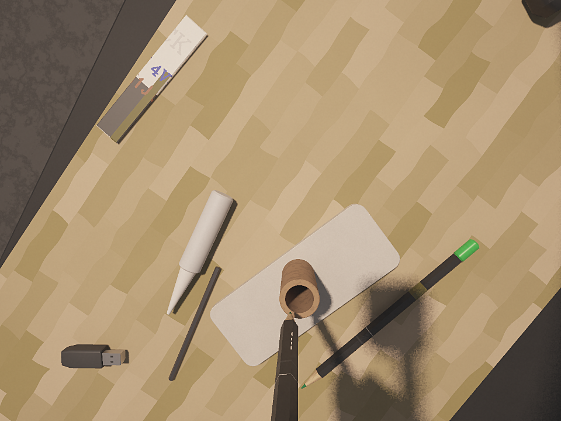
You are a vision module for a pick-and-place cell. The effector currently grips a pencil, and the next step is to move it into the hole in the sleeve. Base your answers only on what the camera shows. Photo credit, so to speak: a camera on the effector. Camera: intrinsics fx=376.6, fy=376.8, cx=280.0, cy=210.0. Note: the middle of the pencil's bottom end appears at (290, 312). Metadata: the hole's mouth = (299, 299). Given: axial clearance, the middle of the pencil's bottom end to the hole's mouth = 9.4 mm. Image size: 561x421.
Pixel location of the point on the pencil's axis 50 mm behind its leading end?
(287, 369)
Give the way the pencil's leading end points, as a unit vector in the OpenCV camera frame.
[0.05, -0.13, 0.99]
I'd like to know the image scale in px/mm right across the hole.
2.0
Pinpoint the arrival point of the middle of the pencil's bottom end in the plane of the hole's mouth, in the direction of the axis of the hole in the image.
(290, 305)
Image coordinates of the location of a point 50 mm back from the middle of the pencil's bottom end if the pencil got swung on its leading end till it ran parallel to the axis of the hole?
(289, 364)
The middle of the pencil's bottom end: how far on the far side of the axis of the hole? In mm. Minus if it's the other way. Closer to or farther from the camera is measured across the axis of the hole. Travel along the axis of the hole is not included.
3.4
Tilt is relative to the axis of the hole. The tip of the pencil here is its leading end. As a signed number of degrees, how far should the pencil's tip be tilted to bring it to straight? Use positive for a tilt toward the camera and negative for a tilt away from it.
-2°
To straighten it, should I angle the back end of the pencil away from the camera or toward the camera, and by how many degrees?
Toward the camera, 2 degrees
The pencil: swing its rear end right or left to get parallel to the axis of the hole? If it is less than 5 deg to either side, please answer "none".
none
